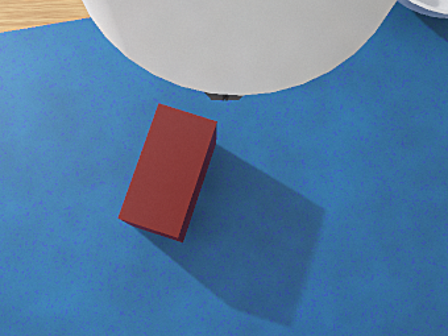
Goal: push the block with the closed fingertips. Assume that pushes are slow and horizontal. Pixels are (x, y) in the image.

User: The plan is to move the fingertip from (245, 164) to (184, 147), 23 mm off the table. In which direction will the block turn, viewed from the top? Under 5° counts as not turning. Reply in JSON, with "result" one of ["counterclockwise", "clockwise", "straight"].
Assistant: {"result": "counterclockwise"}
